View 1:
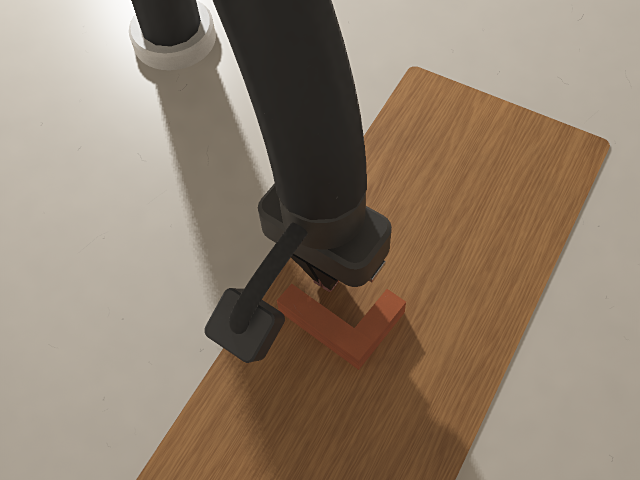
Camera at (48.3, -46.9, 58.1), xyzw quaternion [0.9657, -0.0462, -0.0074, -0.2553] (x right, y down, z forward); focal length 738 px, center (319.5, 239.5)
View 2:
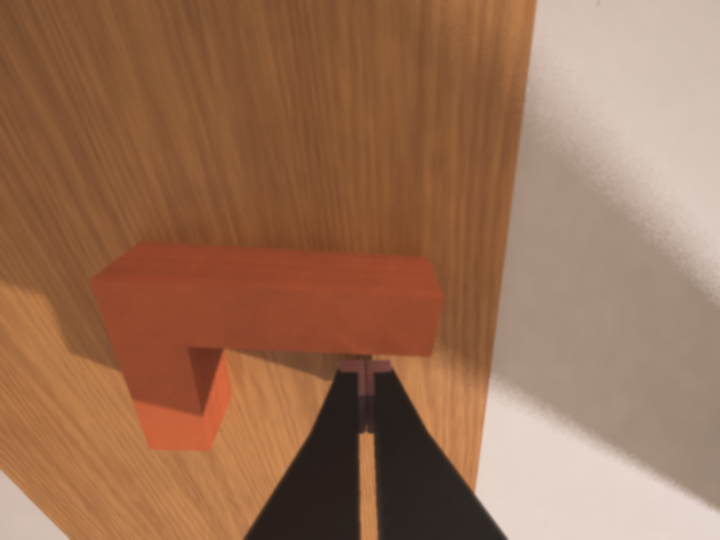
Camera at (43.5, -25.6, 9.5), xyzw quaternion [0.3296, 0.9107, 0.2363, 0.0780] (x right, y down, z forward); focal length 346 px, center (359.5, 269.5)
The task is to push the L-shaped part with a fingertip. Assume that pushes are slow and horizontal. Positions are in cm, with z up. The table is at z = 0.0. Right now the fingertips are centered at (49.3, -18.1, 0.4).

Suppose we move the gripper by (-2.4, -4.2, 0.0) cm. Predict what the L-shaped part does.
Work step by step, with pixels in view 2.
The push goes from (365, 379) to (338, 263).
In view 2, it goes mostly up.
The center of mass is at (244, 326). Projected to the push's height, it's at (250, 312).
The push's line passes right of the center of mass.
Pushing up, right of the center of mass, turns it counterclockwise.
Answer: It slides, and turns counterclockwise by about 35° (seen from above).
